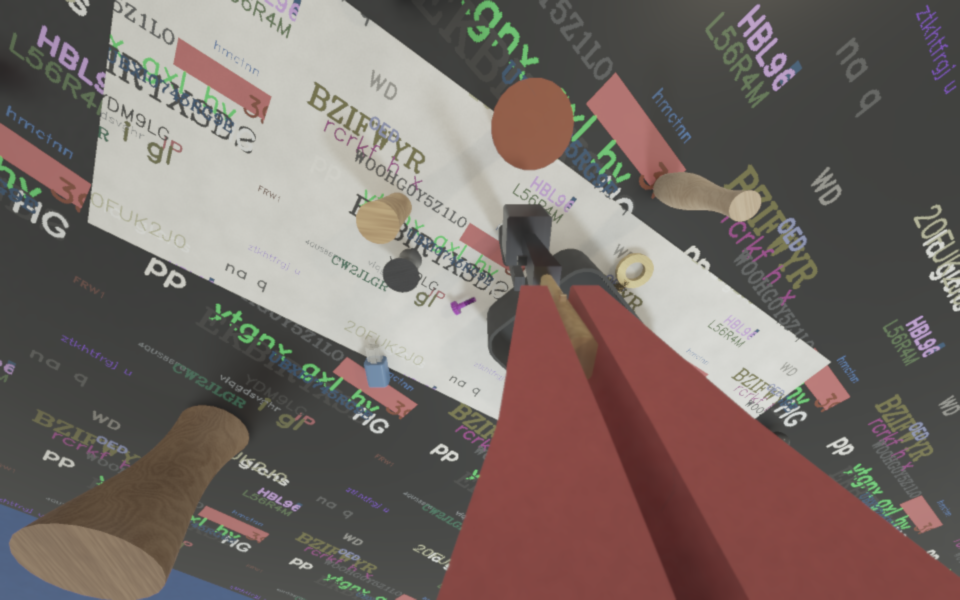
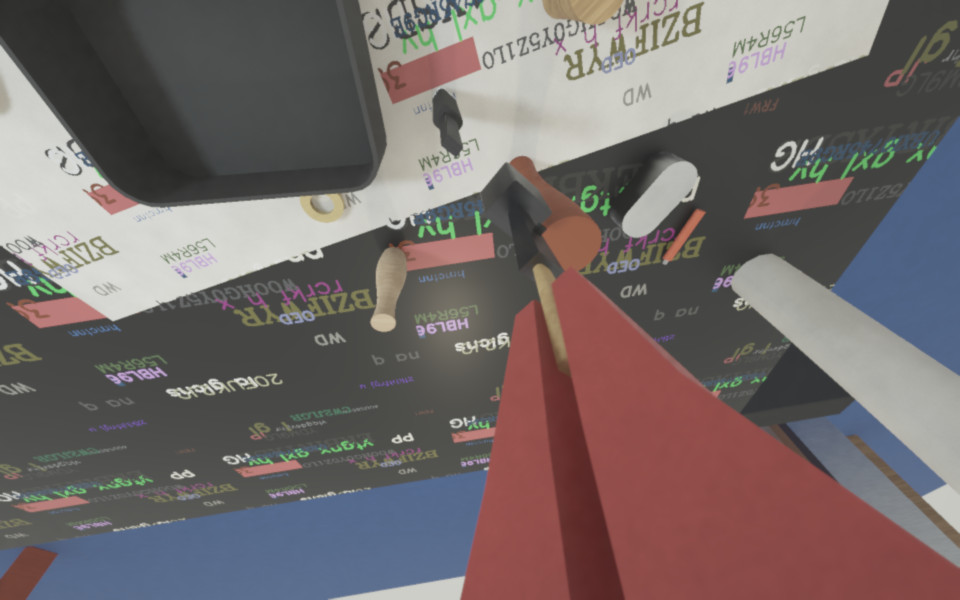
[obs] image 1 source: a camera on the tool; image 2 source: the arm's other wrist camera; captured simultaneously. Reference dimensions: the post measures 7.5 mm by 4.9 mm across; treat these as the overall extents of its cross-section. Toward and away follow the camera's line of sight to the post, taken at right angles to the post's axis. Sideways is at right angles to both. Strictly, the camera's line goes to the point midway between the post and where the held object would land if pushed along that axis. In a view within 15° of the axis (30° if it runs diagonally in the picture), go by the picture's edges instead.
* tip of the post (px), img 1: [519, 284]
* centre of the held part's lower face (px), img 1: [521, 226]
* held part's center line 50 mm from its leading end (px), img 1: [540, 270]
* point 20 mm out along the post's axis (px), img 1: [524, 302]
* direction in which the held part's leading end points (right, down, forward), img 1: [0.00, -0.47, 0.88]
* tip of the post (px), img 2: [452, 146]
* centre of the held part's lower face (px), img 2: [509, 192]
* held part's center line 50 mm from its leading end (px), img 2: [534, 253]
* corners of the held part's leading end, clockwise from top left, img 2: [506, 160], [540, 190], [512, 220], [478, 193]
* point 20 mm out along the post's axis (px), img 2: [455, 162]
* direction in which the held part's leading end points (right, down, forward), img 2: [-0.08, -0.62, 0.78]
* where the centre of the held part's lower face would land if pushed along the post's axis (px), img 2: [508, 189]
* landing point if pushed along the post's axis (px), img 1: [520, 224]
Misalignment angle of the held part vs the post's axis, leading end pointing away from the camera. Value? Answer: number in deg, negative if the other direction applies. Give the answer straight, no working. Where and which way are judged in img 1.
-2.1
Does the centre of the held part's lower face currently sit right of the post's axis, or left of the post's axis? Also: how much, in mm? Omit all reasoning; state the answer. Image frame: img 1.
right, 9.6 mm
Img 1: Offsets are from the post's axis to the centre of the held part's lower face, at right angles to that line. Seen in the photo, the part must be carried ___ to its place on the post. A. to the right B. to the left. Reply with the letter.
B
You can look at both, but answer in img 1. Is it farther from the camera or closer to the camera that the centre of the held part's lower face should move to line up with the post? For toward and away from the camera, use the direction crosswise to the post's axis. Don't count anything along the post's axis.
farther
